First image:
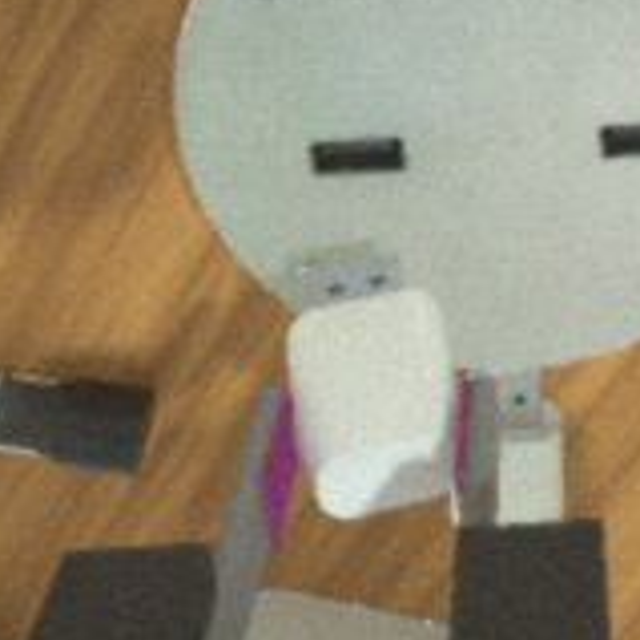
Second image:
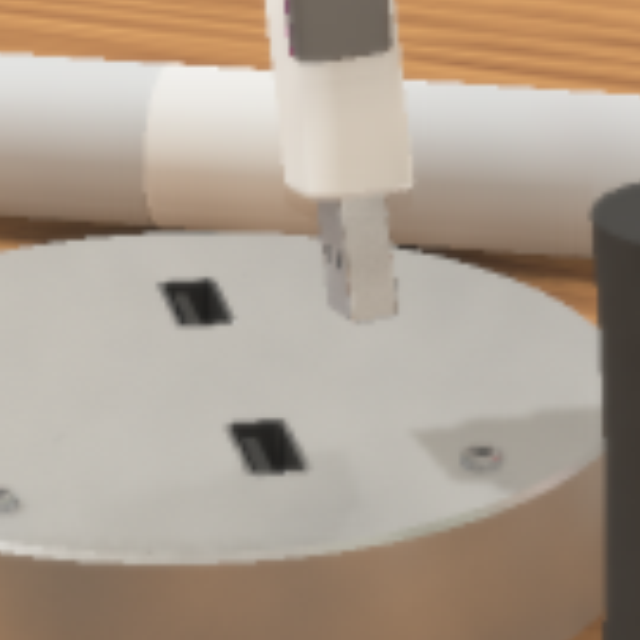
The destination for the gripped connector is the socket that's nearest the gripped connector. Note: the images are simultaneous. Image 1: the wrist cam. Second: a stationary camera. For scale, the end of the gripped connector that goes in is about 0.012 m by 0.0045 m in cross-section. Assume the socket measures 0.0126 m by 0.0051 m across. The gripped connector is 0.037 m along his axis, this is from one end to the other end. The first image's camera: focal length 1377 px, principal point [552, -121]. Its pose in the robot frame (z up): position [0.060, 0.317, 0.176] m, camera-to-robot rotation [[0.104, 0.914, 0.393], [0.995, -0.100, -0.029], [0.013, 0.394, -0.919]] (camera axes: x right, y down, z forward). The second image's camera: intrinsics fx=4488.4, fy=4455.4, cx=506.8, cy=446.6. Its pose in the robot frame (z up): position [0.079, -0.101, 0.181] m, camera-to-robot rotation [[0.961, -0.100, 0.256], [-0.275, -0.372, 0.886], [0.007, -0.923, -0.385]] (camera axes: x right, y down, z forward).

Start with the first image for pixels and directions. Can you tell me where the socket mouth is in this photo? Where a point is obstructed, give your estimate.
[357, 156]
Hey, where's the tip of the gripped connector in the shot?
[354, 274]
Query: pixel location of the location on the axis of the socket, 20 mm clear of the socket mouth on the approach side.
[338, 250]
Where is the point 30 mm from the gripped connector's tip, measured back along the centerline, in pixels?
[382, 432]
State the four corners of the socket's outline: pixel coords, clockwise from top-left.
[309, 143], [401, 137], [405, 169], [314, 174]
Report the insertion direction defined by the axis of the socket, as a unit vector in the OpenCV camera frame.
[-0.01, -0.39, 0.92]
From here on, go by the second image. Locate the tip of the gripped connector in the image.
[363, 313]
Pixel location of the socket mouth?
[266, 447]
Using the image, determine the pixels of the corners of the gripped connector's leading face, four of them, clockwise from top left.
[327, 308], [373, 302], [399, 318], [352, 324]
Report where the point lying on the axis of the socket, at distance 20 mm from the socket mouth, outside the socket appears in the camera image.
[263, 249]
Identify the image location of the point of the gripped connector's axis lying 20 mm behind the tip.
[340, 102]
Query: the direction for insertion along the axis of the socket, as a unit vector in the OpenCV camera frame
[-0.01, 0.92, 0.39]
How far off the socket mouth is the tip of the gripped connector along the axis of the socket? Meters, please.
0.0129 m
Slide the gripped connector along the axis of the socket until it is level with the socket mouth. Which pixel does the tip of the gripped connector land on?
[364, 439]
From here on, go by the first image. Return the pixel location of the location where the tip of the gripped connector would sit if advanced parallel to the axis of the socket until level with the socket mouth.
[365, 212]
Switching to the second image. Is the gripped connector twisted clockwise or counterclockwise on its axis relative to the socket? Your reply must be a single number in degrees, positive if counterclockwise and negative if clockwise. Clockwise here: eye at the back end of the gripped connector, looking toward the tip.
0.5
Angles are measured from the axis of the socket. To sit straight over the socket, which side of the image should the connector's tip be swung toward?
Left
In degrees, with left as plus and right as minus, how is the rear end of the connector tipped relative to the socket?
+5.7°
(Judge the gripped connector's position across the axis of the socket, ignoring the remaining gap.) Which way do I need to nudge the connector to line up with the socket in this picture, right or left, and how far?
Left, 9.2 mm
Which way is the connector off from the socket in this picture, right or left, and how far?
Right, 9.2 mm
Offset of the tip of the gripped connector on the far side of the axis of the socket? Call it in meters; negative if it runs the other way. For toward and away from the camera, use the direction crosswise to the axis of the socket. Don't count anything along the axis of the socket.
0.0017
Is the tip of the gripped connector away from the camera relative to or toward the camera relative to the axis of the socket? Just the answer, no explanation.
away
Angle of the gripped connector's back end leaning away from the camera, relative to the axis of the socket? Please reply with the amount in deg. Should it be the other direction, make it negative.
12.3
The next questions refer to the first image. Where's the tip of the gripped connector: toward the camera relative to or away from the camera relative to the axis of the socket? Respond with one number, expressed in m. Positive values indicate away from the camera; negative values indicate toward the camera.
0.0090
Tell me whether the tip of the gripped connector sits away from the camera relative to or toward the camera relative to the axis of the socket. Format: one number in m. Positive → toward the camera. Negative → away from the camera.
-0.0090
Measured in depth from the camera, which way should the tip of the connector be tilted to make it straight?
Toward the camera
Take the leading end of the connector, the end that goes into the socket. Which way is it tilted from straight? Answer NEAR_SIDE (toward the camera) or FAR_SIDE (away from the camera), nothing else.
FAR_SIDE
